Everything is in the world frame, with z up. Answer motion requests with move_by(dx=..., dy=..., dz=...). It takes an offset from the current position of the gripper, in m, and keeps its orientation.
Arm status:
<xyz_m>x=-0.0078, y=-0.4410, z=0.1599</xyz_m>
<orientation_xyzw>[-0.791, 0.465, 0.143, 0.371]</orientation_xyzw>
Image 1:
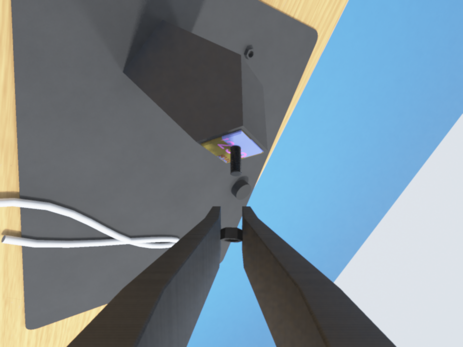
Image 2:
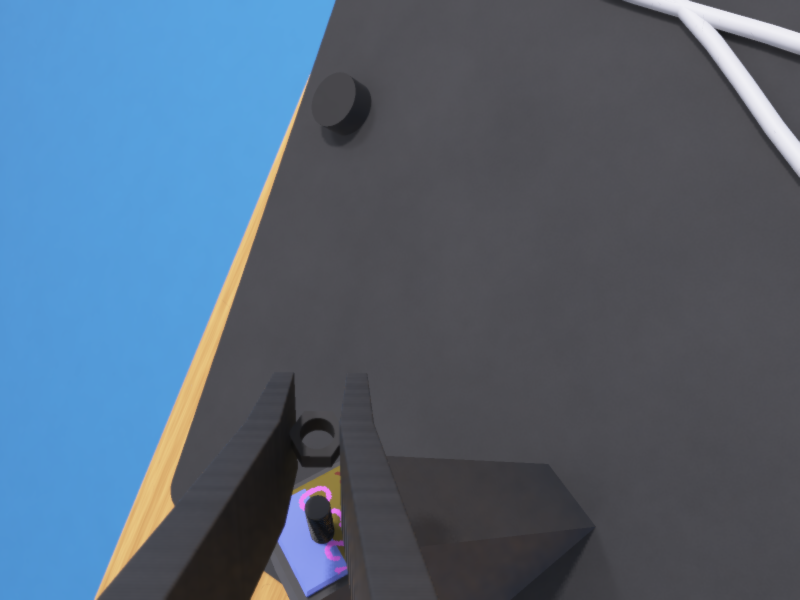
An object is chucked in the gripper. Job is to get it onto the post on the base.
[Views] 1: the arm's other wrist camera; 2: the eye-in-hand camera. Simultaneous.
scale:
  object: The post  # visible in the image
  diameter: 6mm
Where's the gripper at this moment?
x=-0.0078, y=-0.4410, z=0.1599
